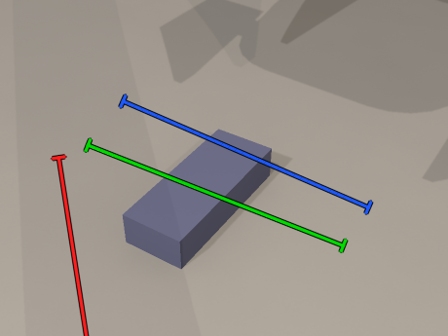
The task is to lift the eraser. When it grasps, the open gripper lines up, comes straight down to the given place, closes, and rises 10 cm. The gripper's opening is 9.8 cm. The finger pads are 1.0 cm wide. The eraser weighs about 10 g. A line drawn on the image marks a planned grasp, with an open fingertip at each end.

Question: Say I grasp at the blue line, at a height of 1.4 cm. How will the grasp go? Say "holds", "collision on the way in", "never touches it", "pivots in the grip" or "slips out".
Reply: never touches it
